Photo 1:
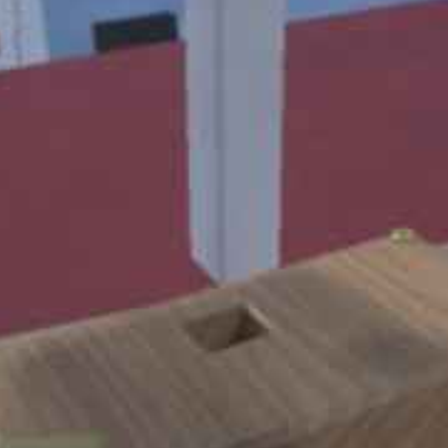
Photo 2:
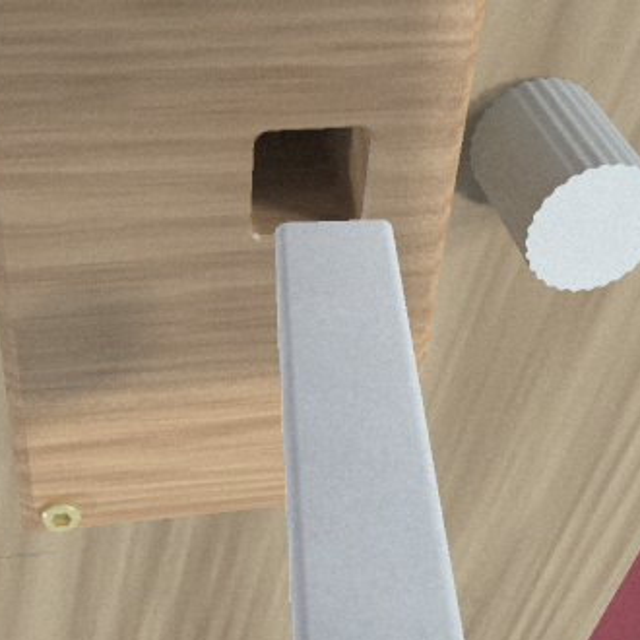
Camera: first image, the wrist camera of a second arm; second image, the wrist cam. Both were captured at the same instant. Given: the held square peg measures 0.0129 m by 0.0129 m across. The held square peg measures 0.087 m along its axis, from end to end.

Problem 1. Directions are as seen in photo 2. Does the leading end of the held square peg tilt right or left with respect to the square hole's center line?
Right
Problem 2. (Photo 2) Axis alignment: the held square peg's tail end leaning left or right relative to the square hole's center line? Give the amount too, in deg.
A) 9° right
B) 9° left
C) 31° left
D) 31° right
B
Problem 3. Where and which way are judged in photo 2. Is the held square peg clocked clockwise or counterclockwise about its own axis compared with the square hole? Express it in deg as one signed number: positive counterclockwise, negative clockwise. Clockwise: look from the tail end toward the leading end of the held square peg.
4
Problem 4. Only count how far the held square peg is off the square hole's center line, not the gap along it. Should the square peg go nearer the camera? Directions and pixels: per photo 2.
Yes
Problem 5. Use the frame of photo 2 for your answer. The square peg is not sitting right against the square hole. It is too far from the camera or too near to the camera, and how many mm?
Too far from the camera, by 2.5 mm.
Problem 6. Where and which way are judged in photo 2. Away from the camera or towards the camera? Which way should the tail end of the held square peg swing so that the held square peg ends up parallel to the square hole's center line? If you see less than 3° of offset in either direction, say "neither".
Away
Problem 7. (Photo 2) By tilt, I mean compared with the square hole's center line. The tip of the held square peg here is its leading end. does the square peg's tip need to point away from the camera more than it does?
no
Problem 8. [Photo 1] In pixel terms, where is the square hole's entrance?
[226, 326]
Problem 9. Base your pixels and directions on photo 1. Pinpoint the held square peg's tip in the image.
[235, 263]
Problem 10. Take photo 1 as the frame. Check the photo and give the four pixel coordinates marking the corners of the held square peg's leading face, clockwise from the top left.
[194, 257], [245, 240], [275, 268], [223, 287]
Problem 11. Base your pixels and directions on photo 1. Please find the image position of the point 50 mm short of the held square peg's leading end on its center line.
[234, 24]
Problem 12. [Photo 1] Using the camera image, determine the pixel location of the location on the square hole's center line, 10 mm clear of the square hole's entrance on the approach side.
[222, 281]
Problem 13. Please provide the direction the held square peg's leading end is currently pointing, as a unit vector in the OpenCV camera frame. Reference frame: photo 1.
[-0.09, 0.88, 0.47]
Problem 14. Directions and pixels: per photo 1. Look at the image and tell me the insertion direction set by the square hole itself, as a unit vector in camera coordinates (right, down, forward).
[0.00, 0.94, 0.34]
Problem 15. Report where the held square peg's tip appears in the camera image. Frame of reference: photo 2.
[332, 266]
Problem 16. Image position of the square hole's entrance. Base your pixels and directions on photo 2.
[310, 184]
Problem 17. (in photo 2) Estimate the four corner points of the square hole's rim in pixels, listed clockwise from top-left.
[255, 133], [373, 128], [361, 231], [250, 238]
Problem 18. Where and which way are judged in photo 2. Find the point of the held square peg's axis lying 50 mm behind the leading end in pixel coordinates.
[368, 606]
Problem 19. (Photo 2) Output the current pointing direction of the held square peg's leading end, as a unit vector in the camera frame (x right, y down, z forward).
[-0.04, -0.69, 0.73]
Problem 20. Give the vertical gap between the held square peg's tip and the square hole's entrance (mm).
13.2 mm
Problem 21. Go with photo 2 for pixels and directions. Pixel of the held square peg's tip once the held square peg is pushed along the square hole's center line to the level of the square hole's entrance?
[307, 204]
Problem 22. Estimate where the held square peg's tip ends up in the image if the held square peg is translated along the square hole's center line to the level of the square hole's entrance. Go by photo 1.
[239, 323]
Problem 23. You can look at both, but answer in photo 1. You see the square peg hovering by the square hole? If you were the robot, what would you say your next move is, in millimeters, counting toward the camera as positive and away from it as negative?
+0.9 mm
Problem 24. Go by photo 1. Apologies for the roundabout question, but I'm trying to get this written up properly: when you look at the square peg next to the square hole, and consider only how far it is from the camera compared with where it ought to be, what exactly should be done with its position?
Move it closer to the camera
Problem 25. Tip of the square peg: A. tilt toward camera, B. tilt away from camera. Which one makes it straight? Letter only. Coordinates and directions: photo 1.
A
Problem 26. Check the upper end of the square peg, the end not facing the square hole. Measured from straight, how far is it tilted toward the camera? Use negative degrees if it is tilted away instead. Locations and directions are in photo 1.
9°
